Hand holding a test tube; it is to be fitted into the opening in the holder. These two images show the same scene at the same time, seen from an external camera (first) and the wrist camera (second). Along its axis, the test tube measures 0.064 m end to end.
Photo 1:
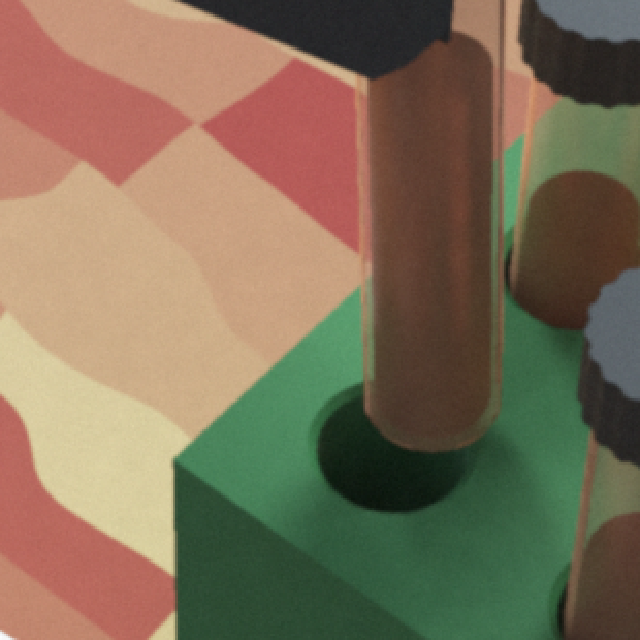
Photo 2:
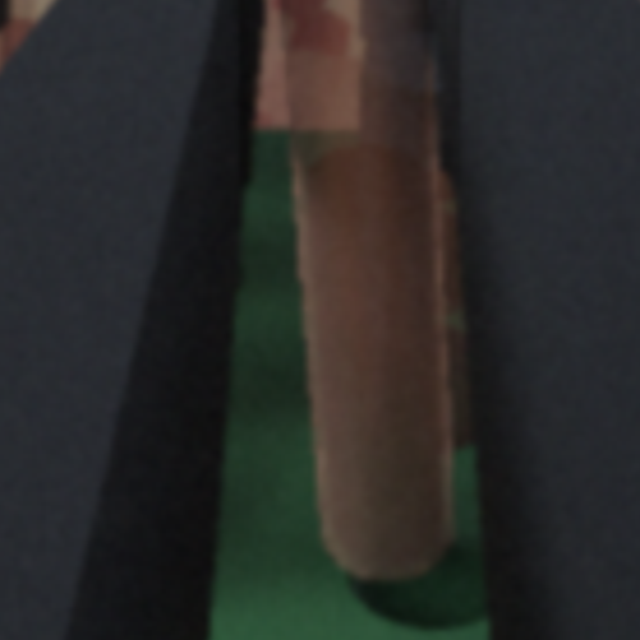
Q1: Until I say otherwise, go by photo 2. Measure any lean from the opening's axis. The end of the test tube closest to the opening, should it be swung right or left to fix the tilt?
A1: It should be swung left.
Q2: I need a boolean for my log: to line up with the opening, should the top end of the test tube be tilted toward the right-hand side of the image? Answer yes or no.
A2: yes
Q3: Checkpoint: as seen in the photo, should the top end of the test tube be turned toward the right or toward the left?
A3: right
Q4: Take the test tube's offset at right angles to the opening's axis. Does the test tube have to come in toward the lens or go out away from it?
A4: in
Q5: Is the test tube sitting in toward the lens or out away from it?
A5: out
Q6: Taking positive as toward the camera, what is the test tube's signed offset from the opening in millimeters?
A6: -1.1 mm
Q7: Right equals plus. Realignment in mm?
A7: 3.5 mm
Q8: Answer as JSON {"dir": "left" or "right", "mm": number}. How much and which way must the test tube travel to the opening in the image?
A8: {"dir": "right", "mm": 3.5}
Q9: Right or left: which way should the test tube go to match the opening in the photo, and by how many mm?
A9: Right, 3.5 mm
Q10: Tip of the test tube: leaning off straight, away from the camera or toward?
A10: Away
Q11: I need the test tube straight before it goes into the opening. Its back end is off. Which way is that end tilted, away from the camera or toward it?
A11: Toward the camera.
